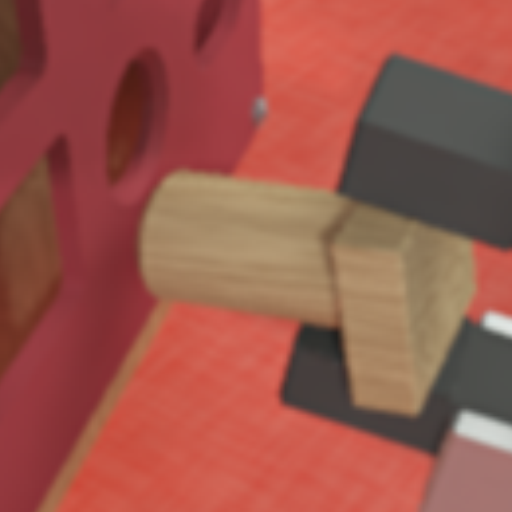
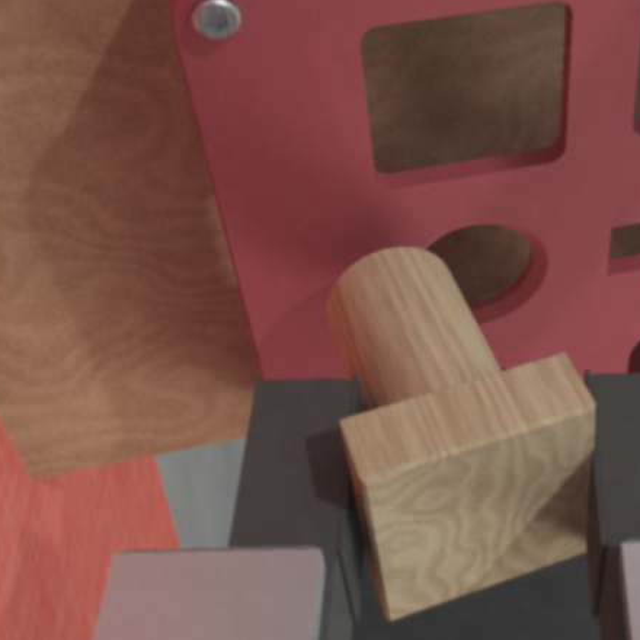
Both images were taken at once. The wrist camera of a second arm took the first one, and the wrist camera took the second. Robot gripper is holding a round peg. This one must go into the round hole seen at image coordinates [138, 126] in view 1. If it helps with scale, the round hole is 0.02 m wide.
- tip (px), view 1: (163, 233)
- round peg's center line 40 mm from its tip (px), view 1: (413, 269)
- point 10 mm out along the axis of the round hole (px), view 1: (203, 136)
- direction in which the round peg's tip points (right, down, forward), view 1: [-0.96, -0.11, 0.27]
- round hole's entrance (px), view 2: (475, 276)
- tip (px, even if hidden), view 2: (386, 291)
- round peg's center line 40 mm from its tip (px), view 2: (475, 492)
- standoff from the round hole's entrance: 5.1 mm
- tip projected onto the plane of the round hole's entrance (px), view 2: (381, 267)
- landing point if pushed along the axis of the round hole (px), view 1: (130, 228)
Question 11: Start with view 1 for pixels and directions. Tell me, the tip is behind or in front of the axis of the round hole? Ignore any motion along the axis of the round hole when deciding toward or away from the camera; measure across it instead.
behind
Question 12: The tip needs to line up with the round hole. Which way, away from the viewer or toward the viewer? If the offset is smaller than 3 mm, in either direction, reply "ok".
toward
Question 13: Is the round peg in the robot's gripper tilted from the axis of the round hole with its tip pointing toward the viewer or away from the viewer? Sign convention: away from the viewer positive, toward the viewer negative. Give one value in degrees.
10
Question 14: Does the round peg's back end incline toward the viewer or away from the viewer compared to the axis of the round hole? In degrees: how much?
toward, 10 degrees
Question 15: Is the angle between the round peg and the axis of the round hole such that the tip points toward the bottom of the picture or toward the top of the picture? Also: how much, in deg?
down, 1 degree
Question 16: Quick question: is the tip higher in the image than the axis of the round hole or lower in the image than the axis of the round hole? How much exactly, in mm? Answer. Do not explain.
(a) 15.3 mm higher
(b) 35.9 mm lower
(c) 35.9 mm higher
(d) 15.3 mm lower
d
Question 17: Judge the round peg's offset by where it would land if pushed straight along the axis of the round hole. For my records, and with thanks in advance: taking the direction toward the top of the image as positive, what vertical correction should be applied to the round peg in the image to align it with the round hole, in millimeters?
+15.3 mm
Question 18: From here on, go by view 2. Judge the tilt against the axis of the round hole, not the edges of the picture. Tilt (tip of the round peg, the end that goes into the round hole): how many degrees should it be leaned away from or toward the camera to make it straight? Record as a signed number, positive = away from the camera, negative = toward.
-6°
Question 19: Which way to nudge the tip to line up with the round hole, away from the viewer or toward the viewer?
away
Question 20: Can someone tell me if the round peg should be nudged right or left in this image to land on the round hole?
It should be nudged right.
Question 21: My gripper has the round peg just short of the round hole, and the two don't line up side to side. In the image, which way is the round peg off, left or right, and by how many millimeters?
Left, 13.8 mm
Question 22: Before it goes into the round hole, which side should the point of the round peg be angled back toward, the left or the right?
It should be angled back toward the right.
